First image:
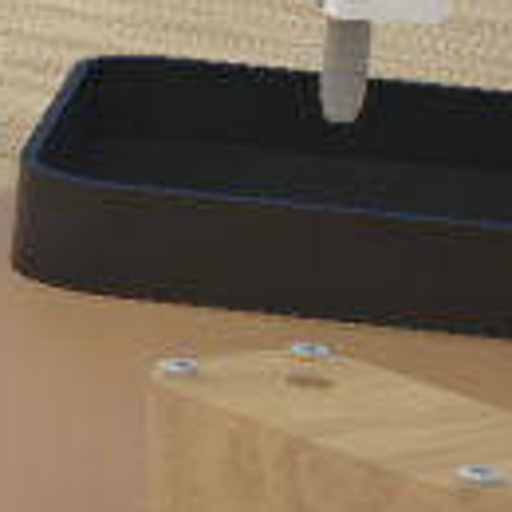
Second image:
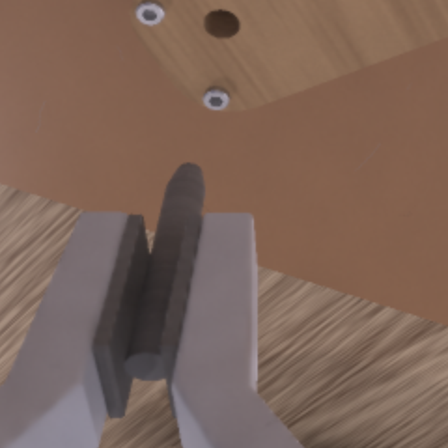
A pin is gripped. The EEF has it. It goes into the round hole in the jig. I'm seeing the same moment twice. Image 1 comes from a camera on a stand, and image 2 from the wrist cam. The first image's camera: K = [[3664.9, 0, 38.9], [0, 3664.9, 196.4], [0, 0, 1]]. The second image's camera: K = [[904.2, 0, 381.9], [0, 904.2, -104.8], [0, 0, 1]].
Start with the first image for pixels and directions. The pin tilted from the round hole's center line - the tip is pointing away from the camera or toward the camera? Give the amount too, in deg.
0 degrees
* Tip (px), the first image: (339, 119)
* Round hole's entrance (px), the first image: (313, 382)
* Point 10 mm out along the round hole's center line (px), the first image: (321, 300)
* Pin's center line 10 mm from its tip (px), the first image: (348, 35)
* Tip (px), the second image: (189, 171)
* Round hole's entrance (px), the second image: (221, 24)
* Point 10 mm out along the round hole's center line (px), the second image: (212, 64)
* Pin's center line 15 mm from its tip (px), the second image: (169, 265)
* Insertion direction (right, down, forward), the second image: [-0.01, -0.51, 0.86]
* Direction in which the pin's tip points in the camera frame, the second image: [-0.02, -0.52, 0.86]
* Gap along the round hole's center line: 0.0318 m
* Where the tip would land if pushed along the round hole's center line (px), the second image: (221, 24)
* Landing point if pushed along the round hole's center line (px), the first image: (312, 382)
